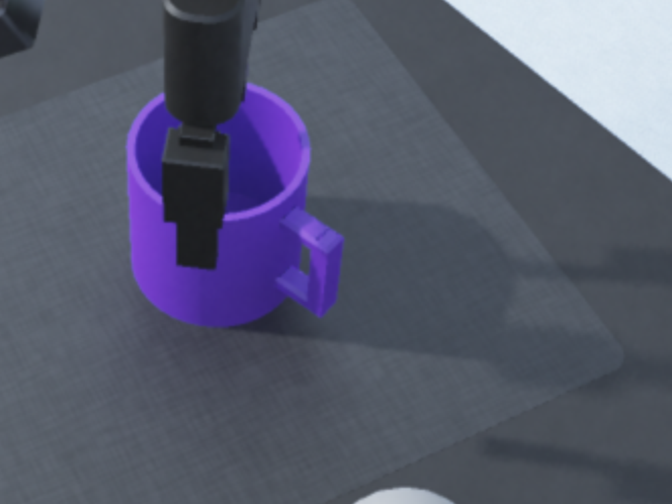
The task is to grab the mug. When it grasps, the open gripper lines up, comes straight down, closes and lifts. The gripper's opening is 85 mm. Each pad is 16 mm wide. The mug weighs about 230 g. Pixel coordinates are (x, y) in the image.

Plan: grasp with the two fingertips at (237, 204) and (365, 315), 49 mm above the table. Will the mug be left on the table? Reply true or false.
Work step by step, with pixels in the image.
Way in: clear.
The fingers overlap it by 37 mm from their tips.
Width at the pads: 33 mm
Once gripped, the pads press on it about 10° from head-on.
Weight: about 230 g
Center of mass: (226, 219), 45 mm horizontally from the middle of where it's gripped
The pads can hold that.
Answer: false
